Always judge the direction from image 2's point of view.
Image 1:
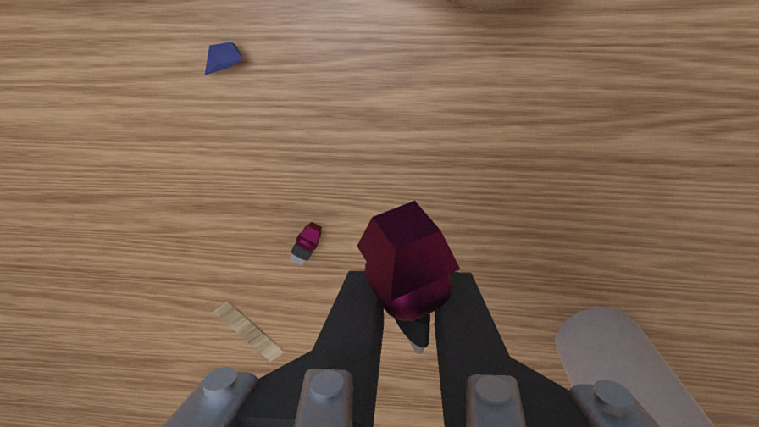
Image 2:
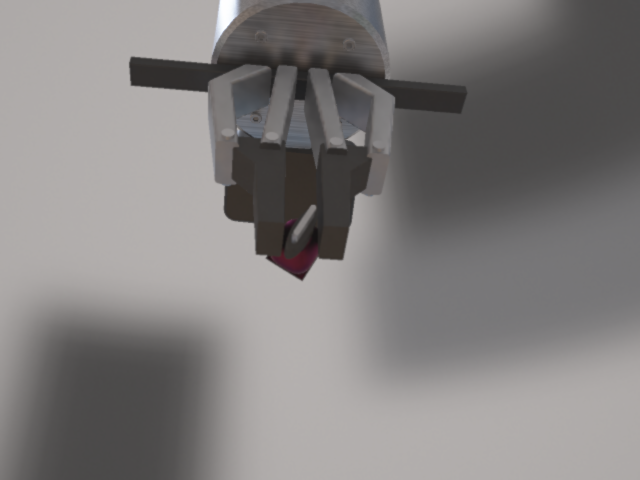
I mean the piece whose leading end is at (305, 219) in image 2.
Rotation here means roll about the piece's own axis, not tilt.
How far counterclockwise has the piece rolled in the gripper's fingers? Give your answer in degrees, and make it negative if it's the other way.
-29
